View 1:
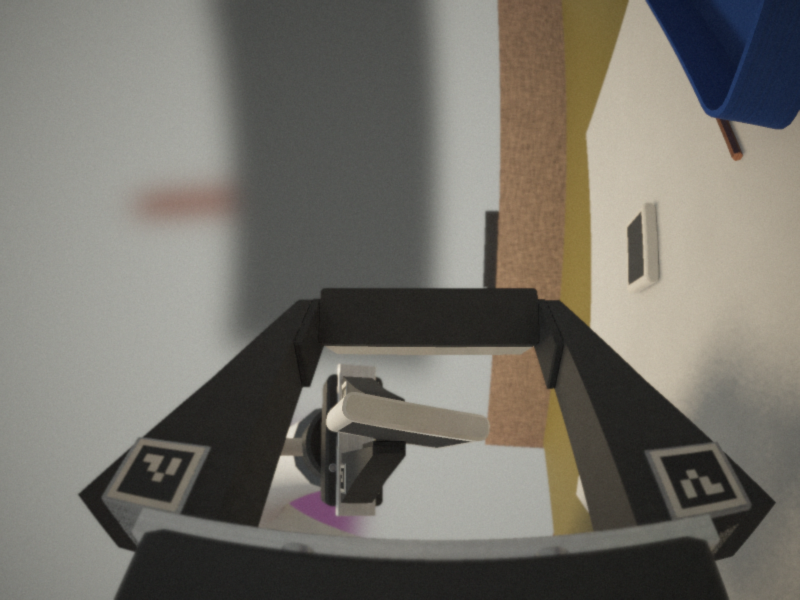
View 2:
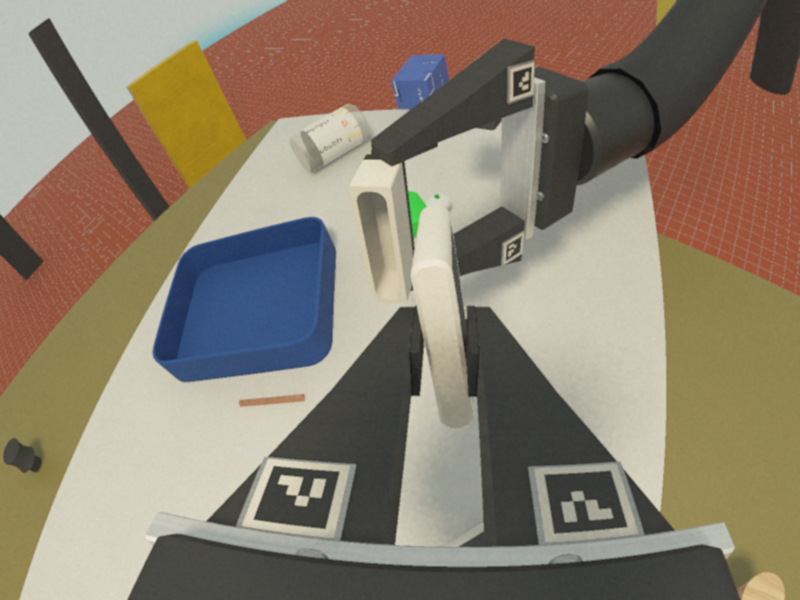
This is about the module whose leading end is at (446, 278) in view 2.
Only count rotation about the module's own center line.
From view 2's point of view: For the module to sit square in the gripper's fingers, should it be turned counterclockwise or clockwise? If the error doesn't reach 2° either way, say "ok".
Clockwise
